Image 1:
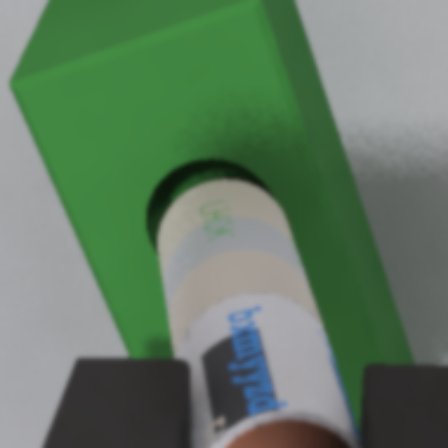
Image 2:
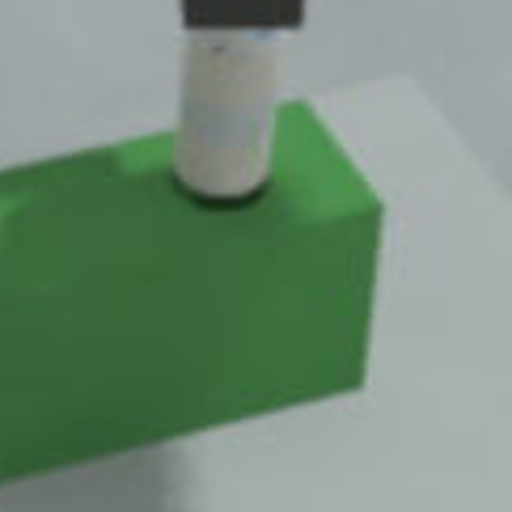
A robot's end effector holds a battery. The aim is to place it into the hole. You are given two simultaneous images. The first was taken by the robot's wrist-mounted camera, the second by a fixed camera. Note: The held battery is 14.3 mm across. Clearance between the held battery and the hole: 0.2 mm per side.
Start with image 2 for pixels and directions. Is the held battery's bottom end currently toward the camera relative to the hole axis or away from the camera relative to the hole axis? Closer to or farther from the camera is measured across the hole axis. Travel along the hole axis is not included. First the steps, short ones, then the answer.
Image 2: tip at (220, 162), hole at (218, 181)
Image 1: tip at (223, 241), hole at (212, 222)
Let g be the gap along the axis, d the offset away from image 2's camera, and s the offset to the right in image 2
s ≈ 0.1 mm
In image 2 it looks 2.9 mm out along the axis: 0.79 g + 0.61 d = 2.9
In image 1 it looks 1.5 mm across the axis (right is positive): -1.0 d + 0.01 s = 1.5
Solving: g = 4.8 mm, d = -1.5 mm
Answer: toward

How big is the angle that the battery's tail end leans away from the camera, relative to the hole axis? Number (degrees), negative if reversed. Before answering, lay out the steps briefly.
If it were straight, the battery would be seen about 52° from end-on
It's seen about 45° from end-on
Its tail end leans 52 - 45 = 7° toward the camera, so its tip points away from the camera
Answer: -7
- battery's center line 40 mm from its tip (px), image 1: (269, 427)
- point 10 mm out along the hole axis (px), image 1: (207, 260)
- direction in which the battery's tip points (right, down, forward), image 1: [-0.11, -0.54, 0.83]
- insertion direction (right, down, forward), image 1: [0.03, -0.55, 0.83]
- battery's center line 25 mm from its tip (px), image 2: (234, 39)
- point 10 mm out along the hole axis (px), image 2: (222, 128)
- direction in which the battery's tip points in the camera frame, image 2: [-0.04, 0.59, 0.81]
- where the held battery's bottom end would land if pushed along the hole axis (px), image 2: (218, 187)
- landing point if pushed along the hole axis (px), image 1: (225, 223)
